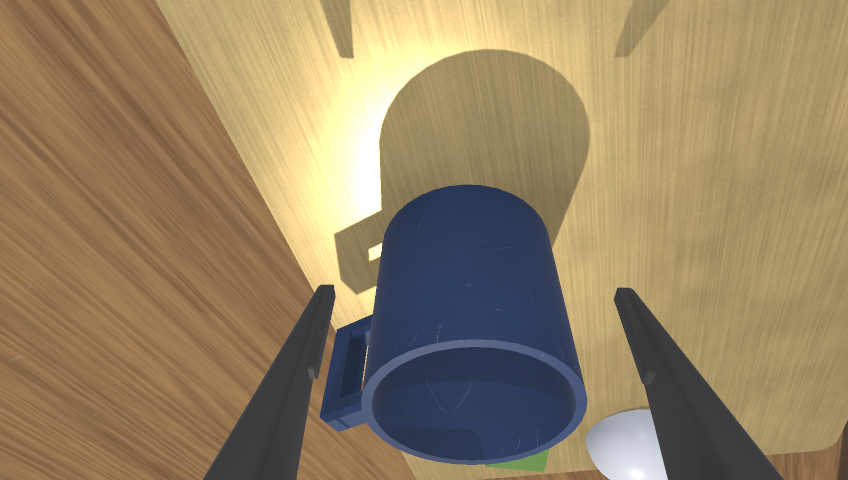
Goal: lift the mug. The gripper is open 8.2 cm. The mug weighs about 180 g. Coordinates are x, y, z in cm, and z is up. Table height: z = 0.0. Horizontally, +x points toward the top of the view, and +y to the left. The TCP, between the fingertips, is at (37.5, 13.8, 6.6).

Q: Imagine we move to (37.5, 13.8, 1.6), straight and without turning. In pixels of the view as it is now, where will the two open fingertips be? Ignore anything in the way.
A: (356, 191) and (580, 192)

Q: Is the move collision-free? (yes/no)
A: yes

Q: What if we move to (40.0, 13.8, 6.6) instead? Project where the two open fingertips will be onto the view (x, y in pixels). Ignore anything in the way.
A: (325, 226) and (636, 228)

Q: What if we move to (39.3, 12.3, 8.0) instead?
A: (376, 279) and (705, 282)

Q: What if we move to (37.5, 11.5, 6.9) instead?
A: (412, 299) and (698, 302)

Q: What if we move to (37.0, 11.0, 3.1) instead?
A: (431, 229) and (666, 230)
